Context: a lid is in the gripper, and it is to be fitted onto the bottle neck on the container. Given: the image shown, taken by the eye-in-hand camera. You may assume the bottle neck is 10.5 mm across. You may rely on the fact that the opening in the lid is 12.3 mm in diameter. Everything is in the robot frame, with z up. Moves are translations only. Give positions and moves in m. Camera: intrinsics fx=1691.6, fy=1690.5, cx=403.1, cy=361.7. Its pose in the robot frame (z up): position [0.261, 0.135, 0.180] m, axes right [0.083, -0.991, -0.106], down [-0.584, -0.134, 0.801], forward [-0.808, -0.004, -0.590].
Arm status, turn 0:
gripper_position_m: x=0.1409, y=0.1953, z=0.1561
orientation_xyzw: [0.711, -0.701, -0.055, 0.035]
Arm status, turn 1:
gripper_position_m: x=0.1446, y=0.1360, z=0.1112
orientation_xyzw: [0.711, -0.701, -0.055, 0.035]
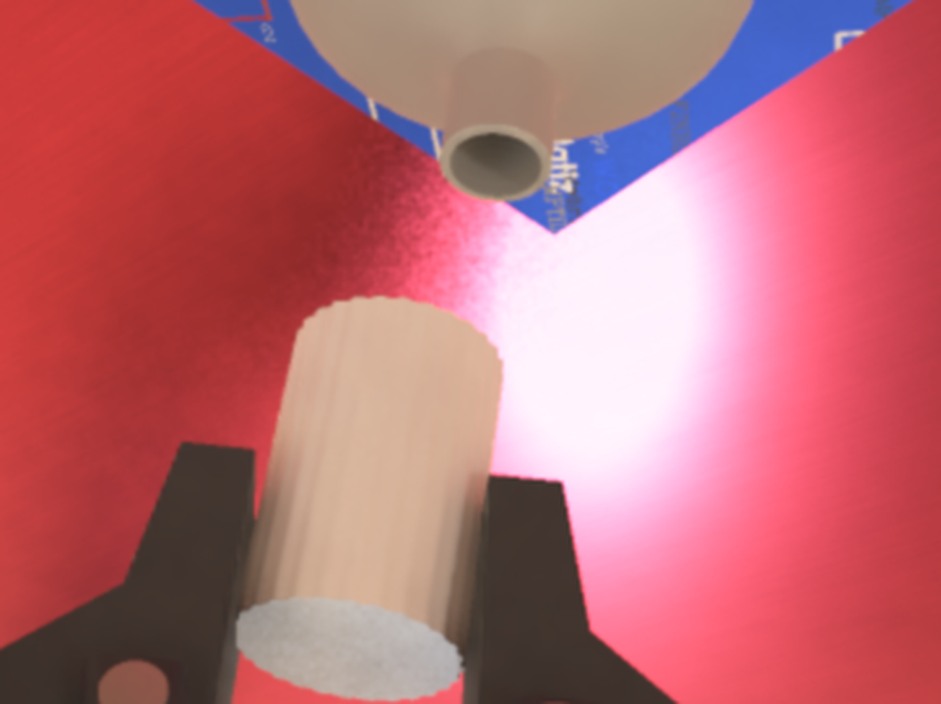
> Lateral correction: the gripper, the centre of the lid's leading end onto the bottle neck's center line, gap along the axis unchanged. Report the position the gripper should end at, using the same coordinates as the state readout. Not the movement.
x=0.1444, y=0.1296, z=0.1112
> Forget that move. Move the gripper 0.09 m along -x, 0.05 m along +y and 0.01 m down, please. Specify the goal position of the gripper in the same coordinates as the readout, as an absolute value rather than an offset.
x=0.0546, y=0.1860, z=0.1012
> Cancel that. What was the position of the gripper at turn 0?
x=0.1409, y=0.1953, z=0.1561
